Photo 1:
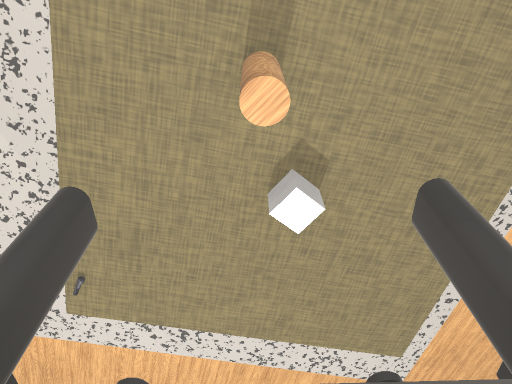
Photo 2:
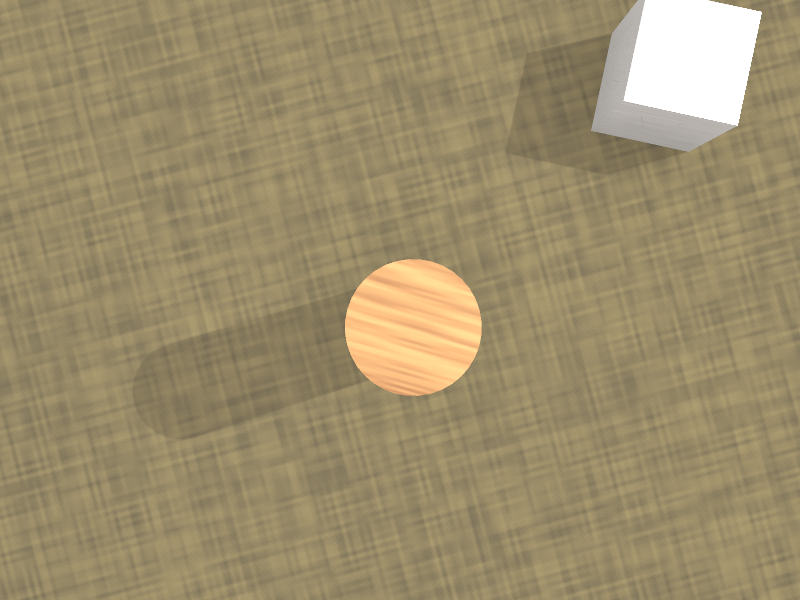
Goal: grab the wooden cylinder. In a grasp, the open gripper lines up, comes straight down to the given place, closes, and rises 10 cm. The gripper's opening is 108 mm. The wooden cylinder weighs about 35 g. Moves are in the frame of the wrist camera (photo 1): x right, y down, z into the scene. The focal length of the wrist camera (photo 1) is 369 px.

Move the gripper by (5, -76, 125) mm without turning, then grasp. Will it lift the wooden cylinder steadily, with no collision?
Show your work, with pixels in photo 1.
Open fingertips: (183, 88) and (343, 85)
Their height above the table: 46 mm
Way in: clear.
The fingers overlap it by 35 mm from their tips.
Width at the pads: 30 mm
Once gripped, the pads press on it head-on.
Weight: about 35 g
Center of mass: (262, 84), 0 mm horizontally from the middle of where it's gripped
The pads can hold that.
Answer: Yes.
